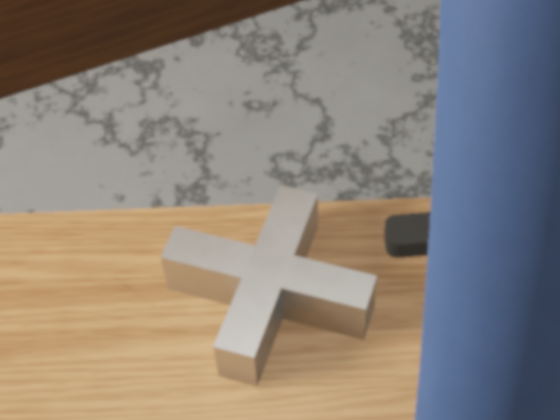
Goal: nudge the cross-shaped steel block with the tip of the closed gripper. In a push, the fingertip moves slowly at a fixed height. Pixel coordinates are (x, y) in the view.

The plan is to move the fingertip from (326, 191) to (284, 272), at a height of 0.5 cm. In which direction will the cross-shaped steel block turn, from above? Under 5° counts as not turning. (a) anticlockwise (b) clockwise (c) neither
c
